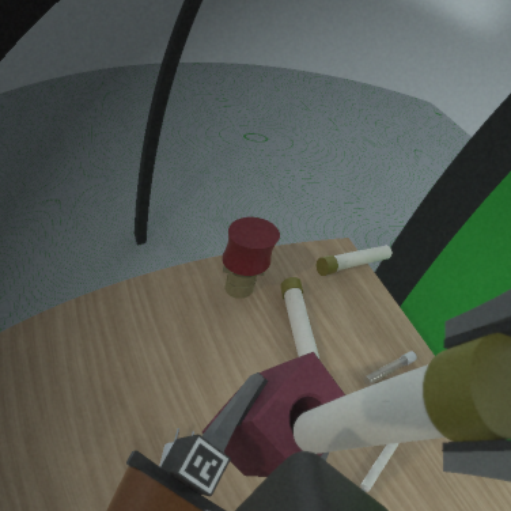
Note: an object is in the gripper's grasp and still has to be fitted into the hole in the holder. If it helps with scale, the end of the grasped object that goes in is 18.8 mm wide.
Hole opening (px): [311, 419]
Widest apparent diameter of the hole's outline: 47 px
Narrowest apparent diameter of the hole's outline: 38 px
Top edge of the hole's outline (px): [308, 396]
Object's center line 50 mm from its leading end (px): [365, 418]
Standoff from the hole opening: 2.8 mm
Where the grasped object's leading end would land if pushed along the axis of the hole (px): [309, 432]
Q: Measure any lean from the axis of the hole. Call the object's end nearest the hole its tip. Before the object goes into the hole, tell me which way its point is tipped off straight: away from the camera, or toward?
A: Away
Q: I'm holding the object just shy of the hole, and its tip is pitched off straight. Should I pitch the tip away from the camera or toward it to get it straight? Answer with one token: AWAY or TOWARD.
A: TOWARD
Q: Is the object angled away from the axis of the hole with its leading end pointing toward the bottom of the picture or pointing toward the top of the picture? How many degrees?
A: Down, 3.6°
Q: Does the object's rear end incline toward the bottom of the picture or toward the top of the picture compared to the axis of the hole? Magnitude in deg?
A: Up, 3.6°
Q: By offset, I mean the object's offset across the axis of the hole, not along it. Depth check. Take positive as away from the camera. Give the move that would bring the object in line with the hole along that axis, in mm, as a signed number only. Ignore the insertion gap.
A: +1.8
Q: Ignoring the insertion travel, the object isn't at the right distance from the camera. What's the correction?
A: Move it farther from the camera.
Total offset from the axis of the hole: 6.0 mm
